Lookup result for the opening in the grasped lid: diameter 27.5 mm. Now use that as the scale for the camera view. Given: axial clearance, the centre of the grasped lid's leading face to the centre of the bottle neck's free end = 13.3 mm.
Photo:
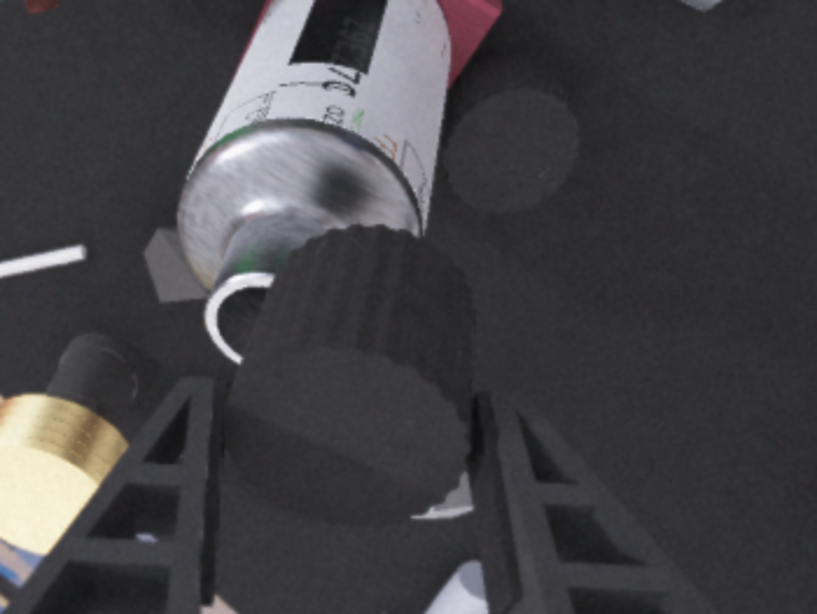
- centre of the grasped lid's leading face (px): (367, 317)

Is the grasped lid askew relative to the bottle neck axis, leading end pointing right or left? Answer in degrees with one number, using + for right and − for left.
+1

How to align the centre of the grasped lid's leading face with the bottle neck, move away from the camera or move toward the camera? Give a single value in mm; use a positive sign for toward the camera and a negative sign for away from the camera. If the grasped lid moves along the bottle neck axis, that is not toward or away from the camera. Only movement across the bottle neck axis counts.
-20.8

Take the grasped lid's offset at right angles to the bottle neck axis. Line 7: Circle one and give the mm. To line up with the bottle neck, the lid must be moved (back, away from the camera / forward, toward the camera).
Back, away from the camera, 20.8 mm
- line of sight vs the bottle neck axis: 45°
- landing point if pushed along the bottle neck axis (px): (378, 264)

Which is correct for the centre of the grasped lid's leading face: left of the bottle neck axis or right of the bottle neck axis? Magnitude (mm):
right, 16.1 mm

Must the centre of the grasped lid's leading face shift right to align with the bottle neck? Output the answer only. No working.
no
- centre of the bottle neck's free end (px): (268, 328)
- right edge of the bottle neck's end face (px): (331, 344)
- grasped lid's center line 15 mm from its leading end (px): (354, 377)

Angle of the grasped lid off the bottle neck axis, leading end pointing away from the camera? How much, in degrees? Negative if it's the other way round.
+7

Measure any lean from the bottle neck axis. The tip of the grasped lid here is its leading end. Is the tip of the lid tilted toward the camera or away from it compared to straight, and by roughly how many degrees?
Away from the camera, 7°
